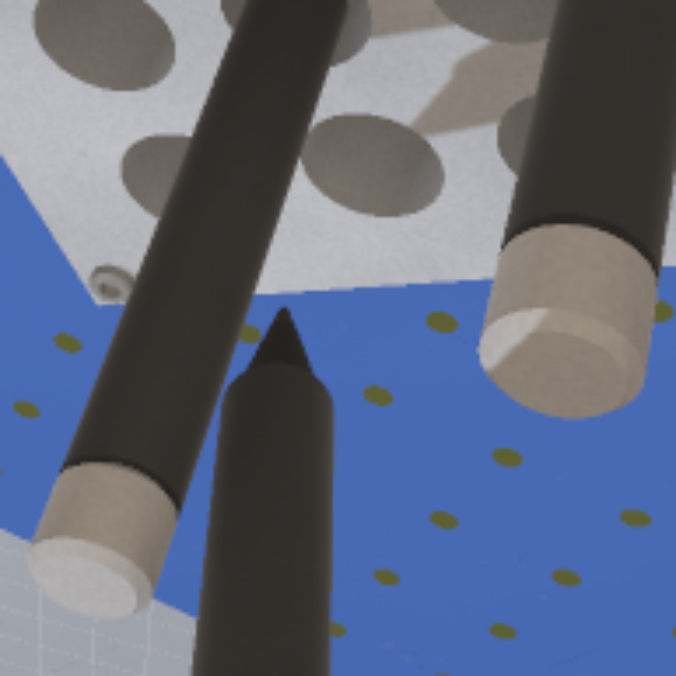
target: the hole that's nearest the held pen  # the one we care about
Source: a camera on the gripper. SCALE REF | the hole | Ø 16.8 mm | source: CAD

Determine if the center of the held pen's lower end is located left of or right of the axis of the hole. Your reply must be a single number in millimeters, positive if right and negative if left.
-4.5
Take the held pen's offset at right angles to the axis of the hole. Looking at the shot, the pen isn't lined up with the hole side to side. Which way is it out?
Left
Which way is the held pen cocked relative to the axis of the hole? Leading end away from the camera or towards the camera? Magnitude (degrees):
24° away
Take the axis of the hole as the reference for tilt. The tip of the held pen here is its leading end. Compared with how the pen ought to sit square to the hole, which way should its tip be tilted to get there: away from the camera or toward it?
Toward it
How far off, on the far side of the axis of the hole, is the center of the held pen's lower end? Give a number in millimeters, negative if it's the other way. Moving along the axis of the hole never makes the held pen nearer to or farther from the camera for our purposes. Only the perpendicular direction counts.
-1.7
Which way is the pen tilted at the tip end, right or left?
Left
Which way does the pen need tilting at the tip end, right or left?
Right
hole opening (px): (371, 166)
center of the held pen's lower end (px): (284, 311)
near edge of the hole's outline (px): (387, 118)
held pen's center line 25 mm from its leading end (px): (275, 446)
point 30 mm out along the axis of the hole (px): (309, 376)
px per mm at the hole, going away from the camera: 5.9
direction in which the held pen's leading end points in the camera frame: [0.04, -0.35, 0.94]
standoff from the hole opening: 24.4 mm
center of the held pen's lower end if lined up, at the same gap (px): (322, 333)
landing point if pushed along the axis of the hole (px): (336, 145)
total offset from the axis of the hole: 4.8 mm
